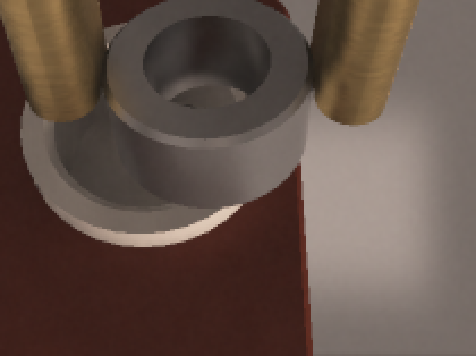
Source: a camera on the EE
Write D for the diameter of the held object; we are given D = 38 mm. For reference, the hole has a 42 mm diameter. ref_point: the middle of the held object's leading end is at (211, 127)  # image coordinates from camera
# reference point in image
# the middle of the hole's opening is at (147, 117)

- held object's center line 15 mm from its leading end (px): (208, 75)
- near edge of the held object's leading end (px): (219, 208)
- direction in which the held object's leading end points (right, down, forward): [0.03, 0.63, 0.78]
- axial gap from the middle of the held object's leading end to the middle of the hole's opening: 14 mm
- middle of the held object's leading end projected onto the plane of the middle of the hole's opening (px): (211, 161)
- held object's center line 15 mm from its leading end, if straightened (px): (211, 84)

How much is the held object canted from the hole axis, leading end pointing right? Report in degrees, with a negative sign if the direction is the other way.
2

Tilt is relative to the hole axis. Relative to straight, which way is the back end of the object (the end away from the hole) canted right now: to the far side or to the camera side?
Far side

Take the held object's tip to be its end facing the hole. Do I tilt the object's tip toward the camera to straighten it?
No.

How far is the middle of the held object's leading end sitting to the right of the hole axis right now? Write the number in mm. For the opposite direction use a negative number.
13

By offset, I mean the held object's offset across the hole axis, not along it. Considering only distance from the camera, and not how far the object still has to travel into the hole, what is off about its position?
It is too close to the camera
